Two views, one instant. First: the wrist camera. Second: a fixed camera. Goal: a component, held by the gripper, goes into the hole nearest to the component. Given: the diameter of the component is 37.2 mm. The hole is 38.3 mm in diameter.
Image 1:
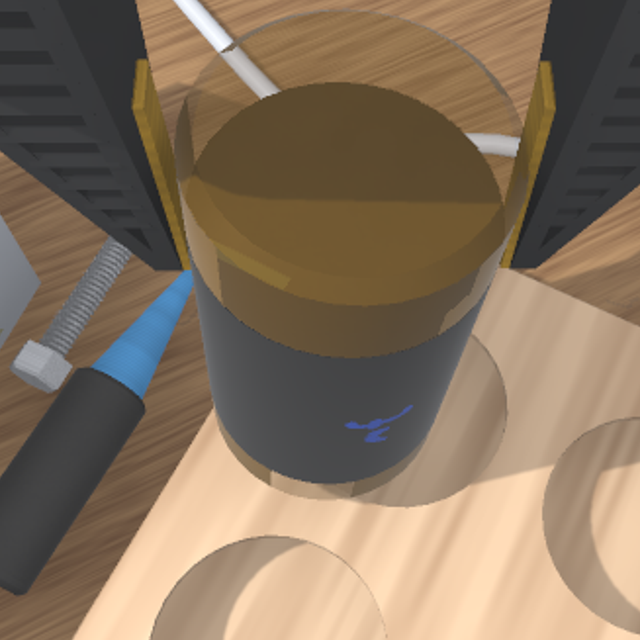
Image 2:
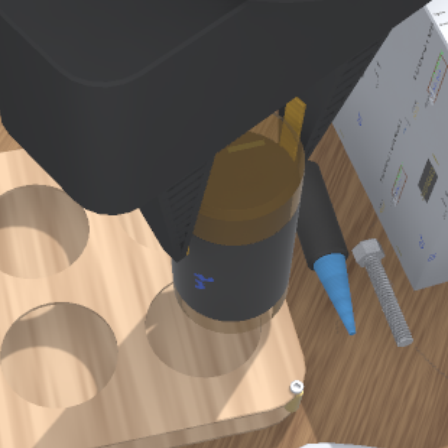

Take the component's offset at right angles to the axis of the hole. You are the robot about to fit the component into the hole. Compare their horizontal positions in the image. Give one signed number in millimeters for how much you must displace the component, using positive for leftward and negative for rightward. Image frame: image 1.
-13.1 mm
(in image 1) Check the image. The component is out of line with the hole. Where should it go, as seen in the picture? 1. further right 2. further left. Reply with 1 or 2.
1
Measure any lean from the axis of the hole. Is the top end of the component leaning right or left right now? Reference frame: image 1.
Right
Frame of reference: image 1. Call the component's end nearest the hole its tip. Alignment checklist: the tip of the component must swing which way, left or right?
right
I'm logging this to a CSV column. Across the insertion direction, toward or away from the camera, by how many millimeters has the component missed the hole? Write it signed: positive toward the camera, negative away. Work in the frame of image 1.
2.6
